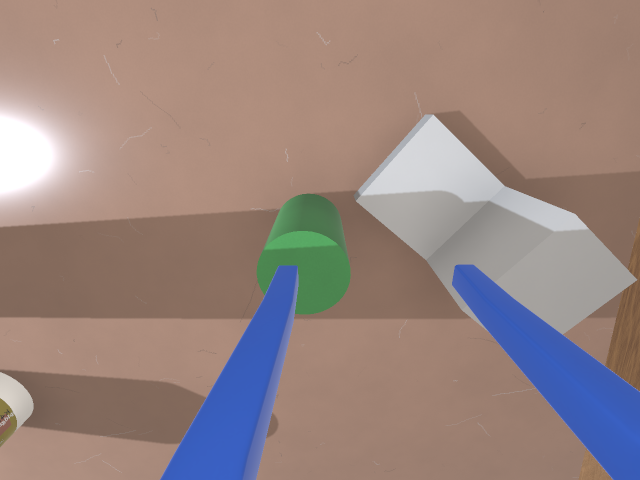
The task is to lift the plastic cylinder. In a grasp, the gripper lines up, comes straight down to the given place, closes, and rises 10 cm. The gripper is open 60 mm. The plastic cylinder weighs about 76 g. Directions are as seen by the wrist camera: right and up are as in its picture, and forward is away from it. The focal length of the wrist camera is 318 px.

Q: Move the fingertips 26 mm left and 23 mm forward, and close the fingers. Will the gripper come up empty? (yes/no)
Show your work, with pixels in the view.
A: Open fingertips: (245, 270) and (375, 270)
Their height above the table: 57 mm
Way in: clear.
The fingers overlap it by 8 mm from their tips.
Width at the pads: 40 mm
Once gripped, the pads press on it head-on.
Weight: about 76 g
Center of mass: (306, 245), 2 mm horizontally from the middle of where it's gripped
The pads can hold that.
Answer: no
